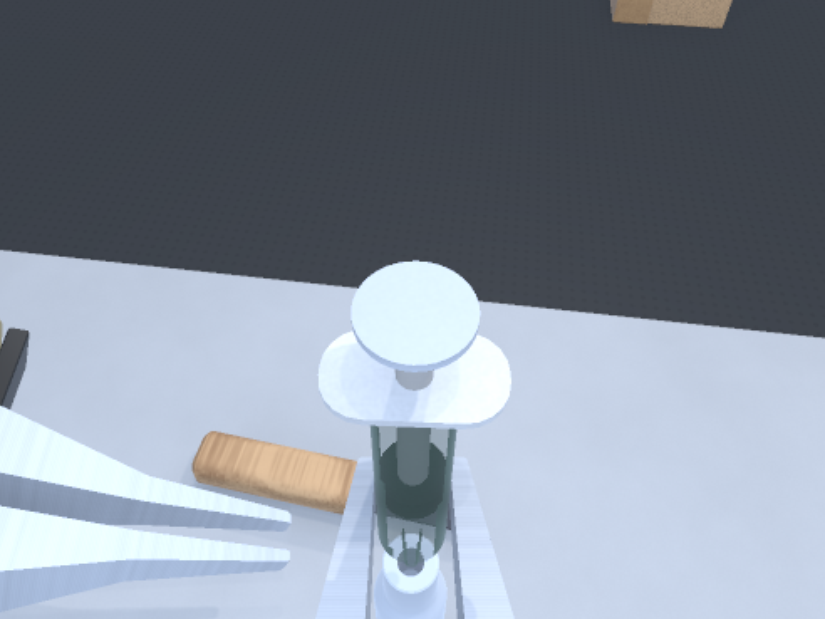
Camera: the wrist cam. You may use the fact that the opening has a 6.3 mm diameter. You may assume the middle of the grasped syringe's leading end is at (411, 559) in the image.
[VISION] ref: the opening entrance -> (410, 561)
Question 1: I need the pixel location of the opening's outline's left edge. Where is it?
(397, 561)
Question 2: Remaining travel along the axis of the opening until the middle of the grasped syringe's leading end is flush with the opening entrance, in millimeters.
8.1 mm
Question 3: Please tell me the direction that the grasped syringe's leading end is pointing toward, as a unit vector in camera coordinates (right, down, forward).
[0.00, 0.69, 0.72]
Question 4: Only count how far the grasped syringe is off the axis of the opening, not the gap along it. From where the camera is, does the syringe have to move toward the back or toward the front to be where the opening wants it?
back
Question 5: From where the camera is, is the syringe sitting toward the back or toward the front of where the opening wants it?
front
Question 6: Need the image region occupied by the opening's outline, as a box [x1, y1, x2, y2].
[397, 547, 424, 576]
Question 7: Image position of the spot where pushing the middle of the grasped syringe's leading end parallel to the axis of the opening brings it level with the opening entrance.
(411, 571)
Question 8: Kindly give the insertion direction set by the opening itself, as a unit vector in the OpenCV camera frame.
[0.00, 0.69, 0.72]
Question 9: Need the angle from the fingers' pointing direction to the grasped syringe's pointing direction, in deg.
67°
